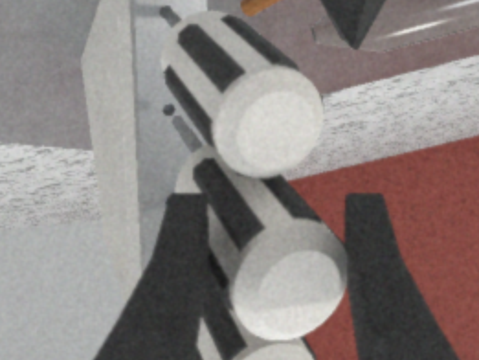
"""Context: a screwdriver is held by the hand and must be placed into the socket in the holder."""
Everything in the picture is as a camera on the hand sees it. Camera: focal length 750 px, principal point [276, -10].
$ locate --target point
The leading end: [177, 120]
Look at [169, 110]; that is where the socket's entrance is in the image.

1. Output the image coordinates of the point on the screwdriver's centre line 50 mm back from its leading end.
[236, 203]
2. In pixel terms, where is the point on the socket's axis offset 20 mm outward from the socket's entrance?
[188, 139]
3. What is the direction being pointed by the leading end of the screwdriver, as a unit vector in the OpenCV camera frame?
[-0.36, -0.18, 0.92]
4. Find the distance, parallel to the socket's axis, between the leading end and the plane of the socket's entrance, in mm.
11.4 mm
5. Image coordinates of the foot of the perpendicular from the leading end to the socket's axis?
[179, 126]
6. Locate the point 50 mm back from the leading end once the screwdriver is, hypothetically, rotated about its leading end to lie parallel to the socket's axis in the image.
[240, 216]
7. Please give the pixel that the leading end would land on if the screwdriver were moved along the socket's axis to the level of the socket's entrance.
[166, 104]
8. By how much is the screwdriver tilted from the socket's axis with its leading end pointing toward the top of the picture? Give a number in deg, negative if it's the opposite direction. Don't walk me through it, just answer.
-4
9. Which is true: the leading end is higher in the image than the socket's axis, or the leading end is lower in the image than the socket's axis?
Higher
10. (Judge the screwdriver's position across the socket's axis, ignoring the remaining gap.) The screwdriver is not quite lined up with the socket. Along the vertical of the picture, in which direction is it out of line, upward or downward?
Upward
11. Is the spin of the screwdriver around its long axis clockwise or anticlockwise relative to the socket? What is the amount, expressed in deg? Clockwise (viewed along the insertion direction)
Unclear from this view: somewhere between 32° clockwise and 6° anticlockwise. I'd look again from closer, or from another side.
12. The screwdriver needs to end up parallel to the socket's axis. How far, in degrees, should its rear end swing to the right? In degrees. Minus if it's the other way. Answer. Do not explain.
1
